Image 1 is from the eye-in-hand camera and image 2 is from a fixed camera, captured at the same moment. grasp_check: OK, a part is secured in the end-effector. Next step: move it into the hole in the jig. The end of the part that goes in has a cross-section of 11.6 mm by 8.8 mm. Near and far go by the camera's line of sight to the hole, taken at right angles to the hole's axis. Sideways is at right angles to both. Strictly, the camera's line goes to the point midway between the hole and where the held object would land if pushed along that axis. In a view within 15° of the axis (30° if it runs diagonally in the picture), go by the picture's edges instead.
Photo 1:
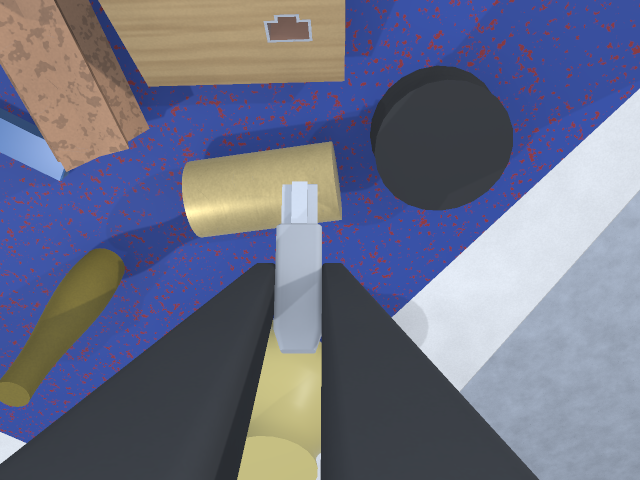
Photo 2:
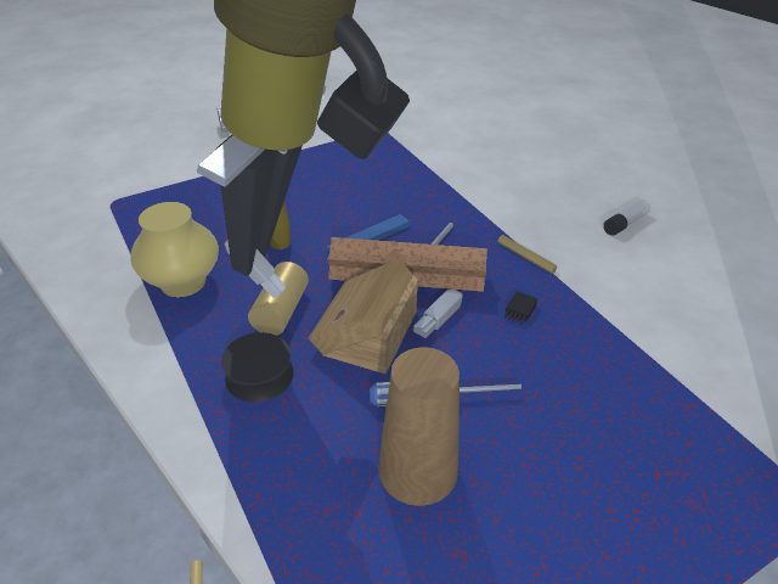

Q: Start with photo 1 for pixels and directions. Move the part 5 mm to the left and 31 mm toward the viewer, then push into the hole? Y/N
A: No. Roll the part 2 deg anticlockwise, as seen from its rear end. Then make that move, and guide it straight in.
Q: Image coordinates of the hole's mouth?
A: [288, 31]
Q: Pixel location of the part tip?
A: [300, 188]
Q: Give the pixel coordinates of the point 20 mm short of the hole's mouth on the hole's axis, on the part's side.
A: [287, 86]
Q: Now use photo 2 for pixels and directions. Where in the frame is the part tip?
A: [279, 292]
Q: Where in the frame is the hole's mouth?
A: [339, 314]
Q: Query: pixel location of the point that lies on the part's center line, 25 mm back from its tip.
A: [257, 267]
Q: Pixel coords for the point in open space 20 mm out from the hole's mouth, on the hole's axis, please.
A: [322, 295]
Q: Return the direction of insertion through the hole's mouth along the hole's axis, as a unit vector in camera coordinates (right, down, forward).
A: [0.59, 0.73, 0.35]
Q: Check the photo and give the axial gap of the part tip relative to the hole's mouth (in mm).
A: 37 mm
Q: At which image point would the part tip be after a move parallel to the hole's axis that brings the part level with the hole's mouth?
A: [310, 326]
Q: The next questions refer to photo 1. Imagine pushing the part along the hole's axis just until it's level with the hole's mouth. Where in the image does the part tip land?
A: [301, 95]
